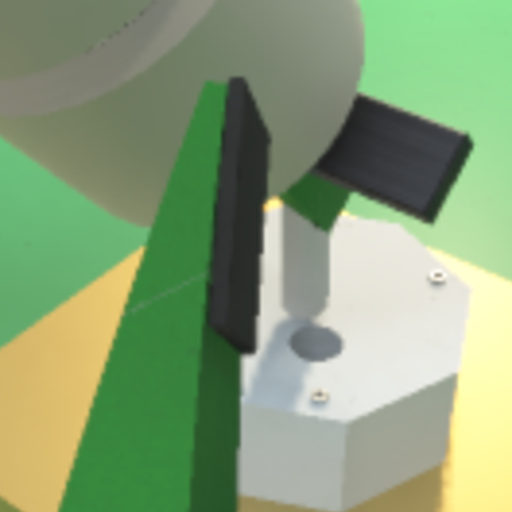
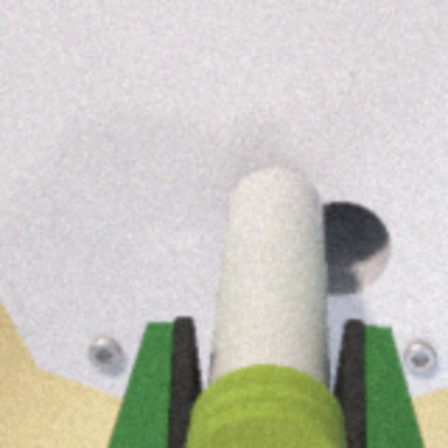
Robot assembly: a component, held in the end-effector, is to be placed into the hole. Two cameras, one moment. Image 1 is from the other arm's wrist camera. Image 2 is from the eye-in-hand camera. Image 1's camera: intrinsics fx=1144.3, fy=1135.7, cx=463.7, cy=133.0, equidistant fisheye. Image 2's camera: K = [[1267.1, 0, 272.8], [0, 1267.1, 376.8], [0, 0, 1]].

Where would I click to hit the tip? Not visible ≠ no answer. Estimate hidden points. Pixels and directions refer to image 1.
[304, 304]
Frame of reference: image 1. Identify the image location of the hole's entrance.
[316, 343]
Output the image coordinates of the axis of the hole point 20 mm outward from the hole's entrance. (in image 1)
[320, 276]
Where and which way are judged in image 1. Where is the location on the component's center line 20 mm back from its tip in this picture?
[305, 238]
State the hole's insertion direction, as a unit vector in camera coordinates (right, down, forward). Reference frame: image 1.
[-0.12, 0.85, 0.51]
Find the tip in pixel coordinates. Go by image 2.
[275, 210]
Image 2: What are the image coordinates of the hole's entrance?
[339, 249]
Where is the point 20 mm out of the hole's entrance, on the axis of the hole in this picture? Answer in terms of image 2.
[347, 324]
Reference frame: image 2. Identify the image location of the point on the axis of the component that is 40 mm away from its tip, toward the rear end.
[268, 392]
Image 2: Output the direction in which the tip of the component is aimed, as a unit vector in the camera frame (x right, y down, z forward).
[0.02, -0.53, 0.85]
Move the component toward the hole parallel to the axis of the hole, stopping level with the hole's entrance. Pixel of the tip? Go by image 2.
[275, 199]
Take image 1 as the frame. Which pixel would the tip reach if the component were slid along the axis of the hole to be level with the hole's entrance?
[303, 315]
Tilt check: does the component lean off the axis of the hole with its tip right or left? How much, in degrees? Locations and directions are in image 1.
right, 1.6°
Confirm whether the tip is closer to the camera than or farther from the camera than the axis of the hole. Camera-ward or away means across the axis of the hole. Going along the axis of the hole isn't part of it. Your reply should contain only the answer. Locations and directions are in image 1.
farther
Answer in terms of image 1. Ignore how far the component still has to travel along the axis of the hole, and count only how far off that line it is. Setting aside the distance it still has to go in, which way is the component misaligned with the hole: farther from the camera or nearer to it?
Farther
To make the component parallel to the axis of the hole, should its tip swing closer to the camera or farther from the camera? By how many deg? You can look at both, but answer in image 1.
closer, 1.4°
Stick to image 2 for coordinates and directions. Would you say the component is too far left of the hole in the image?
Yes
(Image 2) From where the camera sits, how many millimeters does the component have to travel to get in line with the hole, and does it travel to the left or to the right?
7.5 mm, to the right
